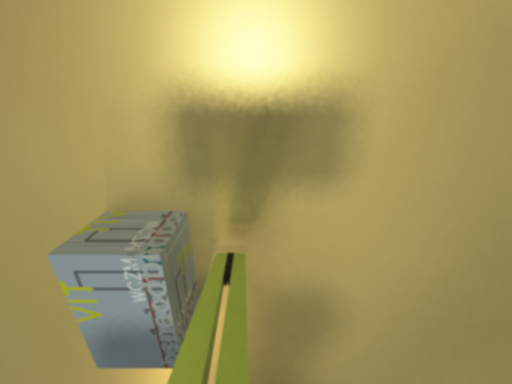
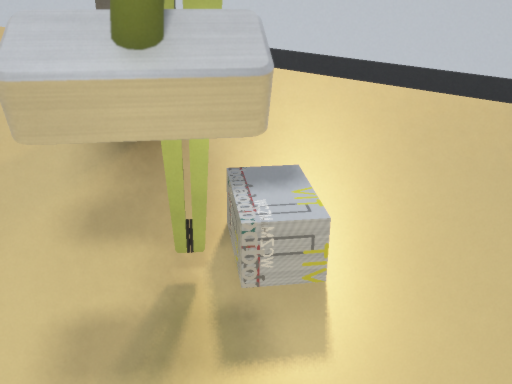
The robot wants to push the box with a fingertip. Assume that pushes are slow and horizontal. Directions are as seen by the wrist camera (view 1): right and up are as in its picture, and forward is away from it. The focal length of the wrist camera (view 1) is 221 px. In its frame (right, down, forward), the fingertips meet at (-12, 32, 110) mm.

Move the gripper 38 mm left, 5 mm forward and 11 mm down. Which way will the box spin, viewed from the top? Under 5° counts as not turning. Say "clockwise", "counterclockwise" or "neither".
neither

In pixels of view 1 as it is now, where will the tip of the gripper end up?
(158, 276)

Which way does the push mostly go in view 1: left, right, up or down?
left

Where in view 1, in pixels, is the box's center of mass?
(143, 287)

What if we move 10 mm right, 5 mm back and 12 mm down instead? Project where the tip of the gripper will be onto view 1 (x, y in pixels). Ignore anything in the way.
(251, 284)

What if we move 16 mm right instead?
(263, 257)

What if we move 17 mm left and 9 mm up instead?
(196, 239)
